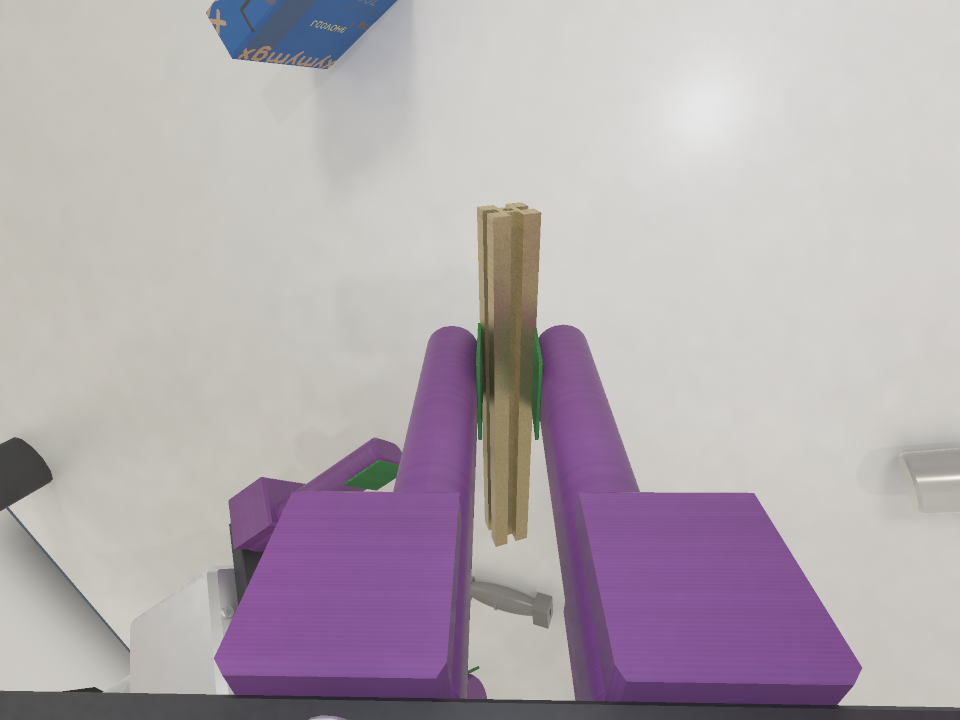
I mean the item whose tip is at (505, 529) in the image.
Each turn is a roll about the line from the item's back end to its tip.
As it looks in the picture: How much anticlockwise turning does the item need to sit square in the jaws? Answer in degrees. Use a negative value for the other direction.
-20
